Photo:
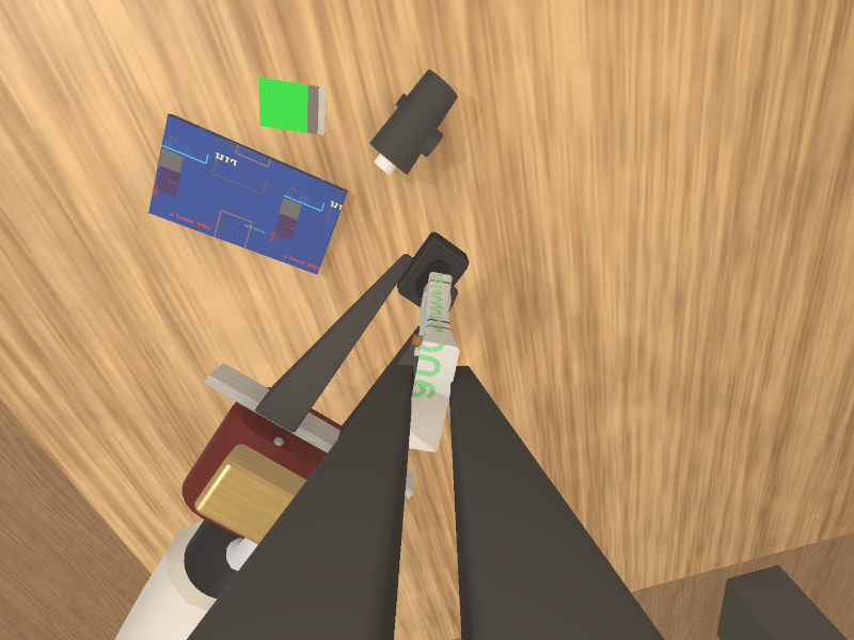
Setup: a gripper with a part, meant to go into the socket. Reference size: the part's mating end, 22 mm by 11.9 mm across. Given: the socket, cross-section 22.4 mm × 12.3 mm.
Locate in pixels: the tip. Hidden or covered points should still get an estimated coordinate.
(434, 302)

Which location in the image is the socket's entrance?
(432, 279)

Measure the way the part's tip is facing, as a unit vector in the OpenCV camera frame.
[0.03, -0.34, 0.94]

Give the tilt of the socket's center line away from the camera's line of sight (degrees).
15°

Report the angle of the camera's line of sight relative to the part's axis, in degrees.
17°

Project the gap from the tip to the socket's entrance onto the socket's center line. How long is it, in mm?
Hard to tell when looking along the axis: probably 11 to 33 mm. A look from the side would settle it.

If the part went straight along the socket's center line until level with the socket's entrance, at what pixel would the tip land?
(434, 288)

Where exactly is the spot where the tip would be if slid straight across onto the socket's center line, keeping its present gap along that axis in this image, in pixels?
(432, 293)

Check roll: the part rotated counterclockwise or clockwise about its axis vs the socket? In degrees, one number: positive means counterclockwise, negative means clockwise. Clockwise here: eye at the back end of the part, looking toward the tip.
26

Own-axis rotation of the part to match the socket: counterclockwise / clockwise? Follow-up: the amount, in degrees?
clockwise, 26°

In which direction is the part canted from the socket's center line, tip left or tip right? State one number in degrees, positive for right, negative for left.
1

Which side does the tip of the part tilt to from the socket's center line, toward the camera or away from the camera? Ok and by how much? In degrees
away, 1°

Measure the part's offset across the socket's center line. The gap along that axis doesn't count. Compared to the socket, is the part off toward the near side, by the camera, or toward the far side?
Toward the far side, 4.5 mm.

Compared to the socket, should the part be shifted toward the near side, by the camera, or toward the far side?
Toward the near side, 4.5 mm.

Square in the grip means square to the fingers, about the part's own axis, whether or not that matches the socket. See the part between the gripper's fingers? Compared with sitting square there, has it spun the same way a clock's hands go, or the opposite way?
It has spun the same way as a clock's hands, by 9°.

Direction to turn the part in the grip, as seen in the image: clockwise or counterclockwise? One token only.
counterclockwise
